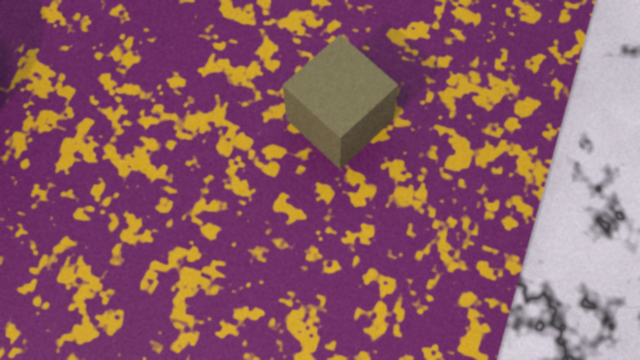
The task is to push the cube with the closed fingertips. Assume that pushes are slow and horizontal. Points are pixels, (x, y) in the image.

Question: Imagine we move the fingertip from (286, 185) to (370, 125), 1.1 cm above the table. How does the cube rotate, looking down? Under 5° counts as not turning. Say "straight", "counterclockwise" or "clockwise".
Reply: counterclockwise
